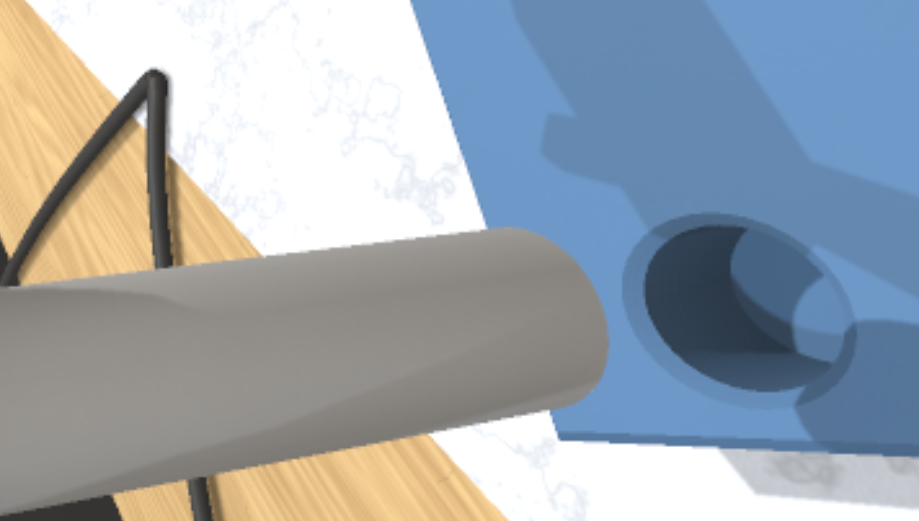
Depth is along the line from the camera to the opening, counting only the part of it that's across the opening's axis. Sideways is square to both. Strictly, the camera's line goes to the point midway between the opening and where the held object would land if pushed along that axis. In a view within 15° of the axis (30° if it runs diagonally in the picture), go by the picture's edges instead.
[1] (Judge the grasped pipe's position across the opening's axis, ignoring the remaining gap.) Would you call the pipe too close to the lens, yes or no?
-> Yes
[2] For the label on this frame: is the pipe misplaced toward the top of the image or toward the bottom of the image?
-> Top
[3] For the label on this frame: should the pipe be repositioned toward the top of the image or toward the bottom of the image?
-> Bottom
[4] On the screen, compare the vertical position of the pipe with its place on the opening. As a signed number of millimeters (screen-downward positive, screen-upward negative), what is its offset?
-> -4.5 mm
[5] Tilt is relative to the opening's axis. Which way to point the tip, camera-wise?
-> Away from the camera.
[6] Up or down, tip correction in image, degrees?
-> Up 3°
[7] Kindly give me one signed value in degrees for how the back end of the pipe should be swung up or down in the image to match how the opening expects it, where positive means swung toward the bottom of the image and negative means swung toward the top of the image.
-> +3°
